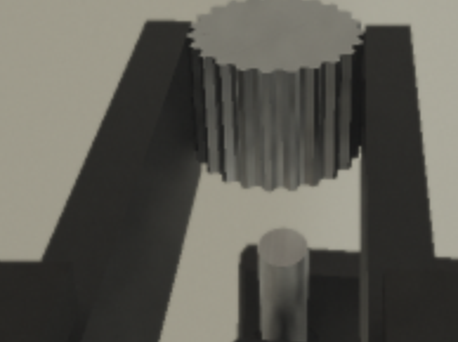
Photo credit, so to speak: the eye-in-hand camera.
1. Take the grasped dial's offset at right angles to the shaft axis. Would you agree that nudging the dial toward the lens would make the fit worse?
Yes
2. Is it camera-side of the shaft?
Yes.
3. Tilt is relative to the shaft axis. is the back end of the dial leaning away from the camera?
yes
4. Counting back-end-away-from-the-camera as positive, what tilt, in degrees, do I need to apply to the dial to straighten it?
-11 degrees
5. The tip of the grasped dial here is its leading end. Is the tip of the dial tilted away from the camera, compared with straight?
No
